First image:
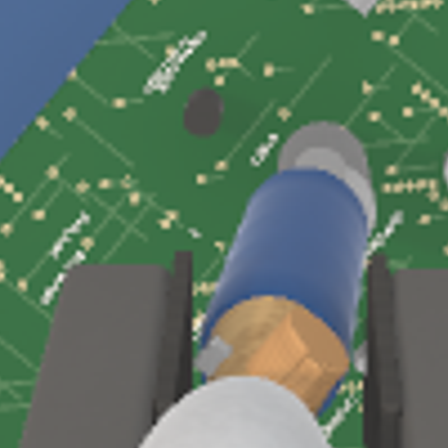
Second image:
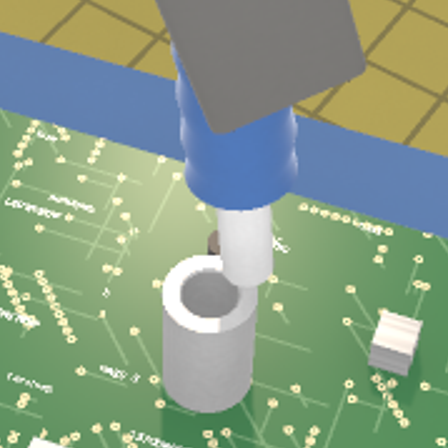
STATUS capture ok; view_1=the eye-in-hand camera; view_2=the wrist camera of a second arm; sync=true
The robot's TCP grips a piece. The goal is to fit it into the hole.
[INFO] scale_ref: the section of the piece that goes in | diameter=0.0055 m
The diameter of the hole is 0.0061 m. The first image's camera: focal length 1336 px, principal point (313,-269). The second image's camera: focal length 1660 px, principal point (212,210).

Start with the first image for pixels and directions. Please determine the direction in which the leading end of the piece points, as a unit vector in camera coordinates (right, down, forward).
[0.10, -0.02, 1.00]

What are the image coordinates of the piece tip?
(320,173)

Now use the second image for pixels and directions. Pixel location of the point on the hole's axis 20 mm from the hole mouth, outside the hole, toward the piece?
(214,170)

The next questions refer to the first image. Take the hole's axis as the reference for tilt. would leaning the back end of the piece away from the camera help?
no

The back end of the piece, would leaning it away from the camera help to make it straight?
No

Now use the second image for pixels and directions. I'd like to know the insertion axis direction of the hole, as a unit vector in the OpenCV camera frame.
[-0.02, 0.62, 0.78]

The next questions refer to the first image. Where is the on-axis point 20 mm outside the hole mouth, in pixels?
(332,287)

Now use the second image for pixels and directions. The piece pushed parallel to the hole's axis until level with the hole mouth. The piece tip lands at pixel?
(247,278)

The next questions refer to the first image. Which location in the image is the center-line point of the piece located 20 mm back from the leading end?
(299,254)

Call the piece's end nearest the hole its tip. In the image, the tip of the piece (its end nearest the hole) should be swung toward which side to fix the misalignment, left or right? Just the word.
left

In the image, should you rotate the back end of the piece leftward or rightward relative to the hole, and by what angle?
Rightward, 7°

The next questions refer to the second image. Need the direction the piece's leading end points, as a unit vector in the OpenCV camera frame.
[0.06, 0.69, 0.72]

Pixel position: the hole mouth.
(210,293)

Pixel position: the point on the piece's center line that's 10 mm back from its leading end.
(243,202)

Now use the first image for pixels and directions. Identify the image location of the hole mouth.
(326,211)

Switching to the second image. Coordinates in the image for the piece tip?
(247,268)

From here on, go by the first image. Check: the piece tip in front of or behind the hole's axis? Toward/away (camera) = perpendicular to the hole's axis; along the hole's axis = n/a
In front

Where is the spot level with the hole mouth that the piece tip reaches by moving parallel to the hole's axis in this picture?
(320,168)

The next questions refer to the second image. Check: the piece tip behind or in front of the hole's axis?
Behind

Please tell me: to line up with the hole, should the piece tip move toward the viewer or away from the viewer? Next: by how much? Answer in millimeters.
2.2 mm toward
